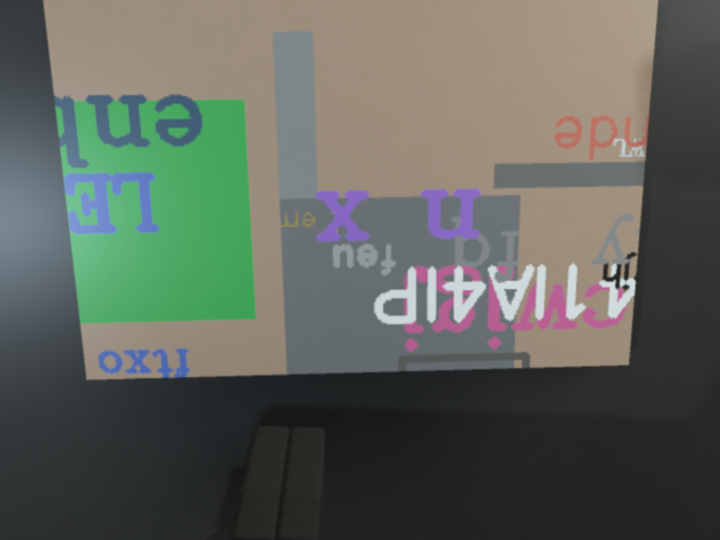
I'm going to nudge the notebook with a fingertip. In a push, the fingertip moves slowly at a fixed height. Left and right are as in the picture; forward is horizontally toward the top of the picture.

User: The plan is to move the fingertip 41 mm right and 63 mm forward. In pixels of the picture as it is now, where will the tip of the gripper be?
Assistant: (461, 197)

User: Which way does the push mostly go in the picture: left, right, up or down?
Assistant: up

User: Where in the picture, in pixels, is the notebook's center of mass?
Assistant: (358, 195)

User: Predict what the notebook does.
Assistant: It slides, and turns counterclockwise by about 20° (seen from above).

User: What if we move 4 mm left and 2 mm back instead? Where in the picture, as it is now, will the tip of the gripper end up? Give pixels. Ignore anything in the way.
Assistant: (273, 454)
